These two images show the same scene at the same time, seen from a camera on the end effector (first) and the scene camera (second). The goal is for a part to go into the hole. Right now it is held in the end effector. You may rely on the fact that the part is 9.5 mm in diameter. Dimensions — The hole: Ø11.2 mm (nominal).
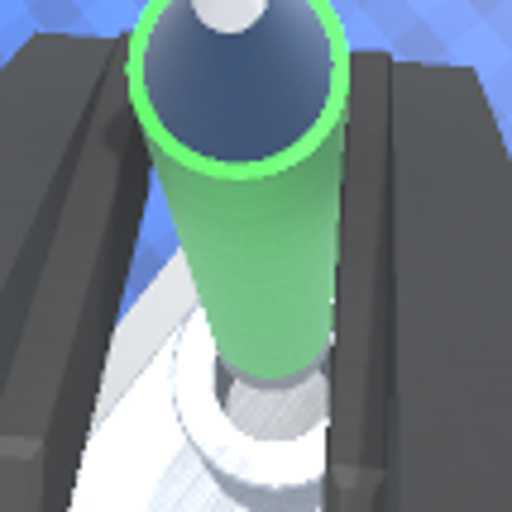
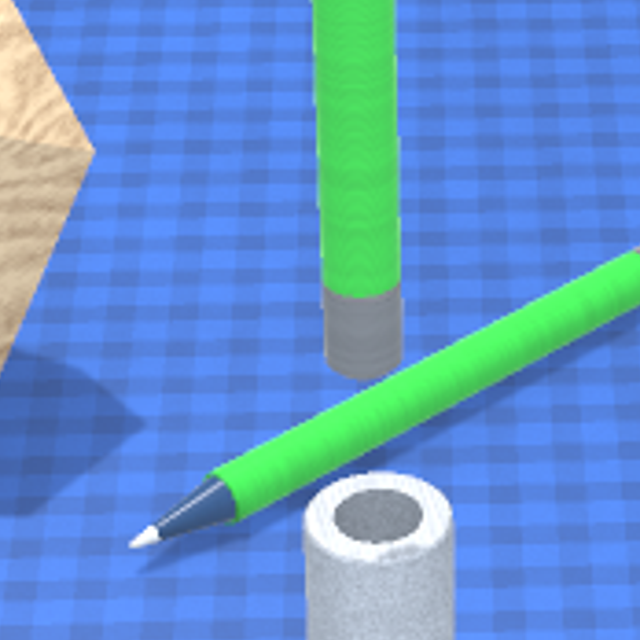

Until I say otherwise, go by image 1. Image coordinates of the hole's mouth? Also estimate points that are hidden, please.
[275, 375]
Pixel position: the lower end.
[272, 330]
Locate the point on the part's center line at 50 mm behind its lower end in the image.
[261, 248]
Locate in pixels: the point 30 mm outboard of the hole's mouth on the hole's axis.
[271, 342]
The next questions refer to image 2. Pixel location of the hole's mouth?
[378, 515]
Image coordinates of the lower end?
[364, 362]
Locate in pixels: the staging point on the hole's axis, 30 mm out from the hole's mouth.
[372, 317]
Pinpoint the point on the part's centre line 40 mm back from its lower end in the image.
[355, 81]
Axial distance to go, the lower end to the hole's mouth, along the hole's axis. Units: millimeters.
22.8 mm
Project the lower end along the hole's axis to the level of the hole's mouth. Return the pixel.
[368, 511]
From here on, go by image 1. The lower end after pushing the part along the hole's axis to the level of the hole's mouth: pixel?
[275, 356]
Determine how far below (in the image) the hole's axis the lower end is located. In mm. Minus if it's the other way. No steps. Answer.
-1.6
